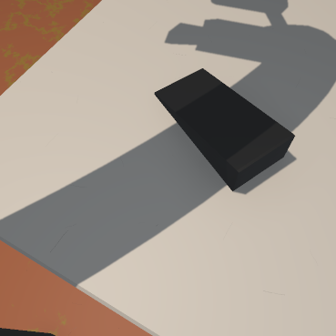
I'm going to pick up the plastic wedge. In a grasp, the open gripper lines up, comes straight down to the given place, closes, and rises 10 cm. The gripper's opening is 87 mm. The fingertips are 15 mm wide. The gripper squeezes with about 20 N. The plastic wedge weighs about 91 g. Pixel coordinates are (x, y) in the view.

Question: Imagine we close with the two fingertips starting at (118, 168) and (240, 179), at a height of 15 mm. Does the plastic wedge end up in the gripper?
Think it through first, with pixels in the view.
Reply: Way in: a finger hits the plastic wedge at (251, 161).
Answer: No
